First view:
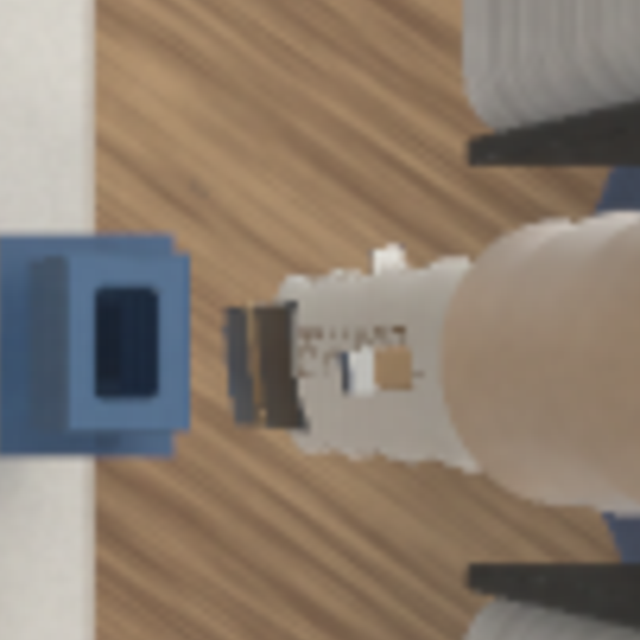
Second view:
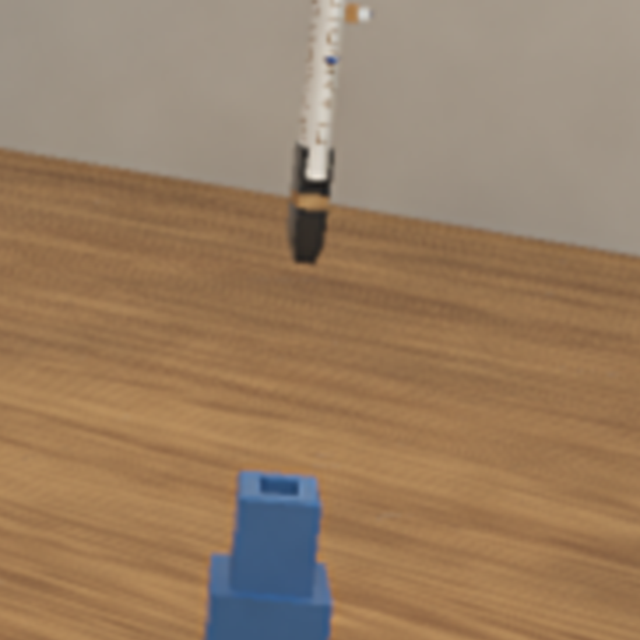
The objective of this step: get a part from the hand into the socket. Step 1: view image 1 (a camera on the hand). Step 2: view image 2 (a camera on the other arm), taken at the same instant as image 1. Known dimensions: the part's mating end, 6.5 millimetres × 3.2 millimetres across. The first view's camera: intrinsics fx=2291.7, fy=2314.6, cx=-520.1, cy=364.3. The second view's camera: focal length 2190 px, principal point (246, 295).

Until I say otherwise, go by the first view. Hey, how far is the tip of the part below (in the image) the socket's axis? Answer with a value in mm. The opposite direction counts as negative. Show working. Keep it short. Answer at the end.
Tip at (244, 364), socket at (127, 343)
Gap along the axis ≈ 23.6 mm
Pushed straight in, it lands at (125, 364)
Its miss has a component of 20.4 px down in the image
Scale that way ≈ 15.28 px/mm
Offset = 20.4 / 15.28 = 1.3 mm
Final answer: 1.3
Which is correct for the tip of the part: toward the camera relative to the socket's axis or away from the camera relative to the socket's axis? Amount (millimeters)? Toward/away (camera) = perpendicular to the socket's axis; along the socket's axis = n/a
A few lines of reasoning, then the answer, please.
The first view: tip at (244, 364), socket at (127, 343)
The second view: tip at (302, 261), socket at (279, 485)
Let g be the gap along the axis, d the offset away from the first view's camera, and s the offset downward in the first view
s ≈ 1.3 mm
In the first view it looks 6.3 mm out along the axis: 0.27 g + 0.96 d - 0.02 s = 6.3
In the second view it looks 23.2 mm out along the axis: 0.97 g - 0.02 d + 0.23 s = 23.2
Solving: g = 23.6 mm, d = -0.1 mm
Final answer: Toward, 0.1 mm
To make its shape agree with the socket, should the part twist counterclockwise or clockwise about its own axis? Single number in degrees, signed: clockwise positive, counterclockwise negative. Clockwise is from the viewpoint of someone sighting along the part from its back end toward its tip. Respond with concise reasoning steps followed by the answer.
Across its tip, its midline runs from (240, 326) to (248, 401)
Matched to the socket, that would run from (244, 326) to (244, 401)
So it's rolled about 6° counterclockwise
Final answer: 6
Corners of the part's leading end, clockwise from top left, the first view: (222, 328), (258, 325), (266, 399), (230, 403)
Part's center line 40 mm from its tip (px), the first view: (592, 363)
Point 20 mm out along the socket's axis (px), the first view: (225, 340)
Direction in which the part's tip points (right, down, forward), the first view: [0.00, 0.00, 1.00]
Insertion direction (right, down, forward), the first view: [0.00, 0.00, 1.00]
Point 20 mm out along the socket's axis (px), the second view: (298, 297)
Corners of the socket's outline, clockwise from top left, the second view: (259, 475), (297, 479), (300, 496), (260, 492)
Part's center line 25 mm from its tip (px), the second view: (327, 18)
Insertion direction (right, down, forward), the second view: [-0.10, 0.98, 0.15]
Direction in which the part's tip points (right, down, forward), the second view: [-0.10, 0.98, 0.15]
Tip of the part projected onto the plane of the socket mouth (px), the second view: (280, 482)
